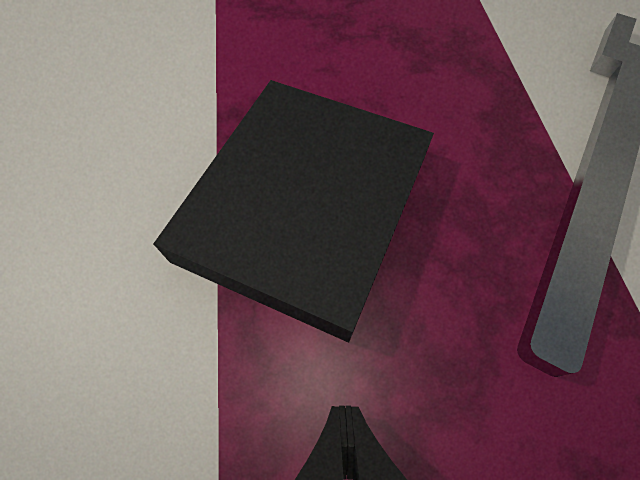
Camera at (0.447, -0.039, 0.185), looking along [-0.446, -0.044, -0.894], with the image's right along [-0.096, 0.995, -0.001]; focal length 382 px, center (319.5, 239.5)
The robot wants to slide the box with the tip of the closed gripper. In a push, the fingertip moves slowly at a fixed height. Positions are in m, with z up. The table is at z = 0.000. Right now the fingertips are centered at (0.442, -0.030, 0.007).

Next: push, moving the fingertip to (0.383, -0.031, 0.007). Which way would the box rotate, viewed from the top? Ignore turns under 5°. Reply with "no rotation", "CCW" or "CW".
CCW

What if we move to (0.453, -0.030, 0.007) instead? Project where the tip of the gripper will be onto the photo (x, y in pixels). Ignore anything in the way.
(342, 449)
